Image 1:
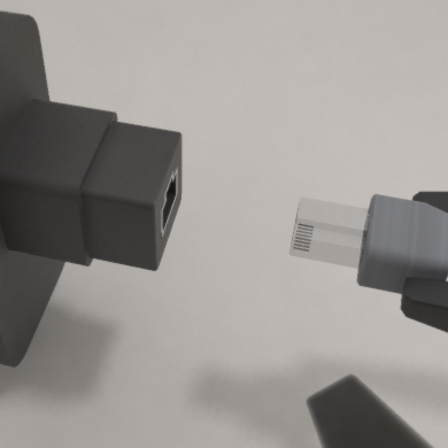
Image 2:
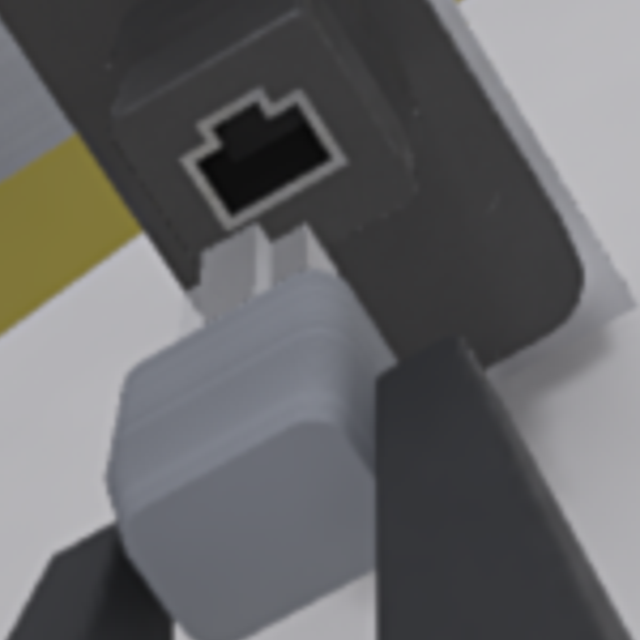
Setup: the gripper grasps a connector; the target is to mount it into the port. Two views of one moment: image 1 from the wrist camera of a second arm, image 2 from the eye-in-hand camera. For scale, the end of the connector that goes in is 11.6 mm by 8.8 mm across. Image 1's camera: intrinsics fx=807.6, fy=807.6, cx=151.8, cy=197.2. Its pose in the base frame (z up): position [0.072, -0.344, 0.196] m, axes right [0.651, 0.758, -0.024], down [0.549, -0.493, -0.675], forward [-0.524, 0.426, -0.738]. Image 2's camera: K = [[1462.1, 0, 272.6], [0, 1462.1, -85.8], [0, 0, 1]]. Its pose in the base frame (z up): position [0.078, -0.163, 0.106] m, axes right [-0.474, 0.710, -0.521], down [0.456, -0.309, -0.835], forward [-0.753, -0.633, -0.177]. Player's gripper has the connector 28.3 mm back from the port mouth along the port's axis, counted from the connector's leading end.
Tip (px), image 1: [294, 225]
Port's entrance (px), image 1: [169, 202]
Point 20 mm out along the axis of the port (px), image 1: [257, 218]
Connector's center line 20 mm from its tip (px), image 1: [388, 243]
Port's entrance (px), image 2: [263, 160]
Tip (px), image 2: [265, 290]
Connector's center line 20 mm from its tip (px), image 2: [264, 425]
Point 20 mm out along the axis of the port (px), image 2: [262, 246]
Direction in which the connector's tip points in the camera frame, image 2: [0.00, -0.21, 0.98]
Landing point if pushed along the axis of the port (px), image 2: [266, 160]
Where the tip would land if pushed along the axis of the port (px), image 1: [169, 202]
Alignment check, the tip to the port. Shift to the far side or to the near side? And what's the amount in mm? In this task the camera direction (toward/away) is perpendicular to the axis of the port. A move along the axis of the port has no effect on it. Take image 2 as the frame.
0.0 mm
